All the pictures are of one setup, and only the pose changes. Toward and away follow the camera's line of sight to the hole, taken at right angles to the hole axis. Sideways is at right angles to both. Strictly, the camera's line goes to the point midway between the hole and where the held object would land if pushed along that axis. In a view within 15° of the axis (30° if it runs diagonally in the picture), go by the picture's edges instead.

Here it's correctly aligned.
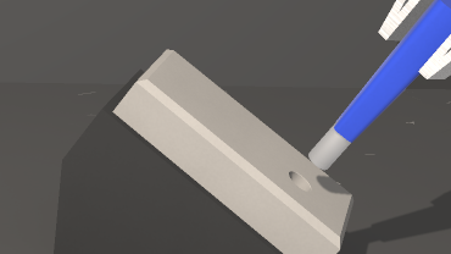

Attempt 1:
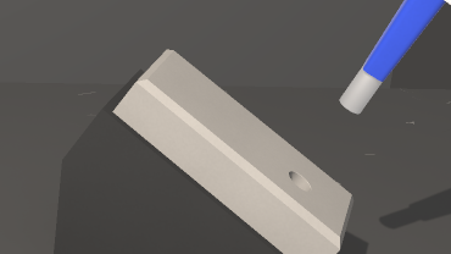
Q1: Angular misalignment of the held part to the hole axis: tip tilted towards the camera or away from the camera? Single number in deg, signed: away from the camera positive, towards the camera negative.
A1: -0.6
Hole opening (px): [300, 181]
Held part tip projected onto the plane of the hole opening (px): [291, 172]

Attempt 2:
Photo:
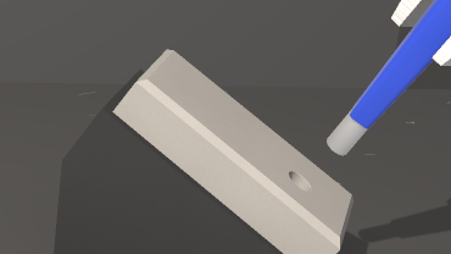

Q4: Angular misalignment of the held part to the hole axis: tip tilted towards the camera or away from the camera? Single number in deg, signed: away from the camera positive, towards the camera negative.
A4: +7.1
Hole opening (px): [300, 181]
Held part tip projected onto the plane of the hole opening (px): [305, 181]
